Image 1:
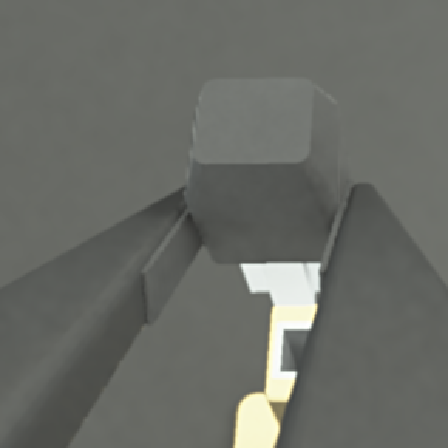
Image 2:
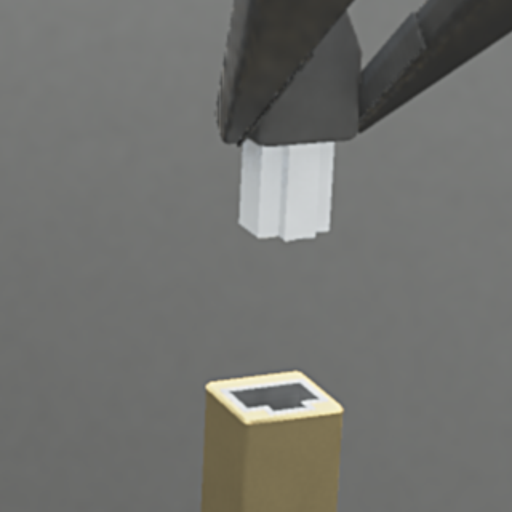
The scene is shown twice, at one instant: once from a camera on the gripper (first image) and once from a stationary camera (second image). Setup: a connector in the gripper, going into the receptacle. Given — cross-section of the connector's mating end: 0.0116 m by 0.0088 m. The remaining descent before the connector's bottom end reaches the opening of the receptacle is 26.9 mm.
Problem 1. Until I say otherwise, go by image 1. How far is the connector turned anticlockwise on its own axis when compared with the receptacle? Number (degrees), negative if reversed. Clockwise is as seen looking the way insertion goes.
0.0
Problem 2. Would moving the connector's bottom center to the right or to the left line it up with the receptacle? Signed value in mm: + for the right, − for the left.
+0.1
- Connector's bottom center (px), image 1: (297, 269)
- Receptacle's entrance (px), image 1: (321, 349)
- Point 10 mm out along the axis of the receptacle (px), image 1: (313, 321)
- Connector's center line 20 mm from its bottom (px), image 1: (274, 189)
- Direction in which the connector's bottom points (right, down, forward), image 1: [0.01, 0.50, 0.86]
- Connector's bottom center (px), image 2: (283, 228)
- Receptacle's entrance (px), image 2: (274, 395)
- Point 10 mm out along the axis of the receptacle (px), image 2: (277, 334)
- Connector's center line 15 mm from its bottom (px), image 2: (289, 131)
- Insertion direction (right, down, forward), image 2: [-0.03, 0.96, 0.29]
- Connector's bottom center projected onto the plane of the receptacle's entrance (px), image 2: (274, 396)
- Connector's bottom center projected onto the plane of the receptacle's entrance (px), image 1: (321, 351)
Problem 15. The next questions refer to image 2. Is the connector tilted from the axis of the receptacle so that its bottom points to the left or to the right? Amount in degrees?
0.0°
